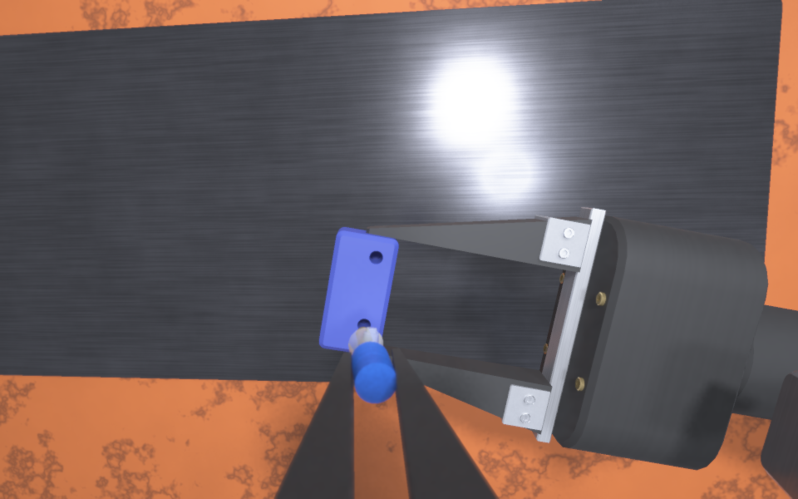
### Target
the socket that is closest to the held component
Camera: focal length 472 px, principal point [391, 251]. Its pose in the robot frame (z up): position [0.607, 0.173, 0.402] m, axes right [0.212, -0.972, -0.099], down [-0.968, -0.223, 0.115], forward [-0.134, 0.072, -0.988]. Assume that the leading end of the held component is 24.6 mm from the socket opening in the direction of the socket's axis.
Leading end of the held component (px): [363, 333]
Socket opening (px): [364, 325]
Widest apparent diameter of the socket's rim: 13 px
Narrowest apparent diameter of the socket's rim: 13 px
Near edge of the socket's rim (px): [363, 318]
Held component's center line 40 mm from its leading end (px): [376, 382]
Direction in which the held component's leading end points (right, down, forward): [-0.14, -0.15, 0.98]
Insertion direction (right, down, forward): [-0.07, -0.15, 0.99]
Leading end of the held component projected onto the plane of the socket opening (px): [362, 313]
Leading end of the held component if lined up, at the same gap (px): [364, 347]
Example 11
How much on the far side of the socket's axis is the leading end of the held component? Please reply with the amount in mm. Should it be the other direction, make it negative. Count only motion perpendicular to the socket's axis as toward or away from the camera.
-4.8
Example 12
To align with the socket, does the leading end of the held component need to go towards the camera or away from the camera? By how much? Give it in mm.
Away, 4.8 mm
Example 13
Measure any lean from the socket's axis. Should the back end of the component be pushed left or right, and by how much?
Left, 5°
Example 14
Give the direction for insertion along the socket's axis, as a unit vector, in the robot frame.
[0.00, 0.17, -0.99]
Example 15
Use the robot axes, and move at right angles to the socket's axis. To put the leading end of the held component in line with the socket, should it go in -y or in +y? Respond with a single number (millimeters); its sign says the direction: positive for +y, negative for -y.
-1.5
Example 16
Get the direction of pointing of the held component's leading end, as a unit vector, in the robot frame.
[-0.02, 0.24, -0.97]
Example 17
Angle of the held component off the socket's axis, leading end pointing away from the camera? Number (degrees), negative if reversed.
0
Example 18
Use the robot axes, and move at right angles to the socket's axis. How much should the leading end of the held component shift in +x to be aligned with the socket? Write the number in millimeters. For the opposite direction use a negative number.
-4.6
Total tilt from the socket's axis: 5 degrees
